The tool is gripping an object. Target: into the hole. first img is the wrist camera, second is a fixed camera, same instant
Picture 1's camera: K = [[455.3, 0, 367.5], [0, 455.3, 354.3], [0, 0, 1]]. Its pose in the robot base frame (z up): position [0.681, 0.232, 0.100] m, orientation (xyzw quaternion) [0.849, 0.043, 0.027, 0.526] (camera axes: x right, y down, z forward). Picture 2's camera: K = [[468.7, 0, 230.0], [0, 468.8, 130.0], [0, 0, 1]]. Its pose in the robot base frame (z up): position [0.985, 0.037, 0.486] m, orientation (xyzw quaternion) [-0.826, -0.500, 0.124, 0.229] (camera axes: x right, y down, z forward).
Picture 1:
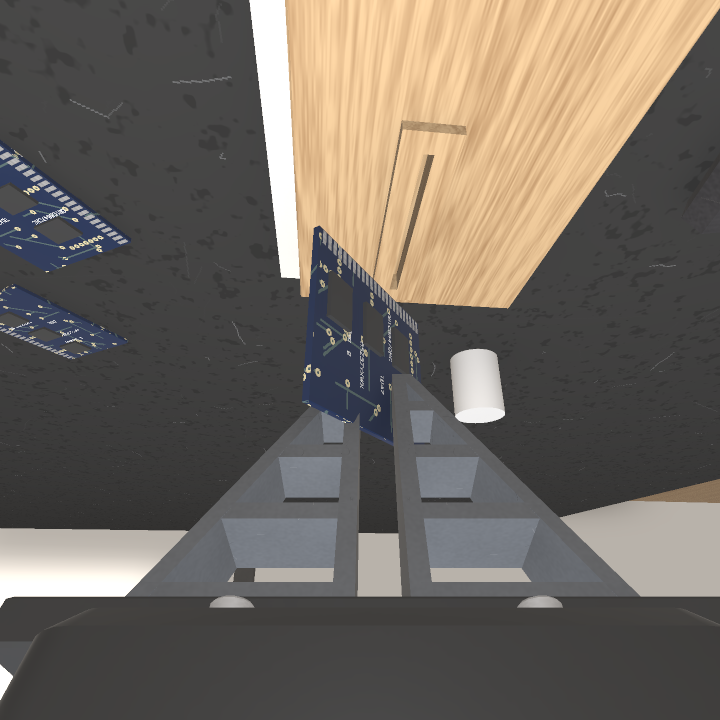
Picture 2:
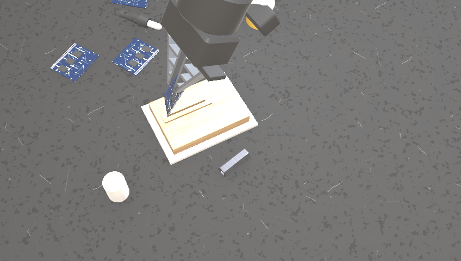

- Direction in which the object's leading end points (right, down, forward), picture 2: [-0.02, 0.50, 0.86]
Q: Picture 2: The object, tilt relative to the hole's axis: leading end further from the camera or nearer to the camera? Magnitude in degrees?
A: 0°
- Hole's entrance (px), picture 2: [186, 108]
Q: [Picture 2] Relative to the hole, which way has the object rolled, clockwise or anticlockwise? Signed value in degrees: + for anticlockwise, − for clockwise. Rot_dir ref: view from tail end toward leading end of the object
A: 37
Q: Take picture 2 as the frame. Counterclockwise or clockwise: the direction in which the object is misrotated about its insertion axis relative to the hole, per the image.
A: counterclockwise
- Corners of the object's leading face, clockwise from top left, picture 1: [315, 228], [321, 225], [417, 322], [412, 324]
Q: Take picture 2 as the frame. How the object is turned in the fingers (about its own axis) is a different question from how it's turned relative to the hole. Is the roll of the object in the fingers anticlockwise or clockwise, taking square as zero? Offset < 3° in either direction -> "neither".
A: Anticlockwise
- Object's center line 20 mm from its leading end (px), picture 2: [176, 89]
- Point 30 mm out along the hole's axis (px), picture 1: [412, 335]
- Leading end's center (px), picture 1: [374, 282]
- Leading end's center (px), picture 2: [178, 99]
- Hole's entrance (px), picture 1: [407, 234]
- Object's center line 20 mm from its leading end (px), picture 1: [374, 351]
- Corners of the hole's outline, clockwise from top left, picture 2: [166, 115], [204, 99], [205, 100], [167, 117]
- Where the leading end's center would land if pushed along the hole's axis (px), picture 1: [373, 247]
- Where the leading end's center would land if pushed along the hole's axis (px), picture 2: [178, 104]
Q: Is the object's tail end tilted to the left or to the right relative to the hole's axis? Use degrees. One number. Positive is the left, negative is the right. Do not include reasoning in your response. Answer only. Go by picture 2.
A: 0
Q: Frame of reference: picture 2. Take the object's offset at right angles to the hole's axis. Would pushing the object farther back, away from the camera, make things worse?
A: Yes
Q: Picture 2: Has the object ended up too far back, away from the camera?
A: Yes
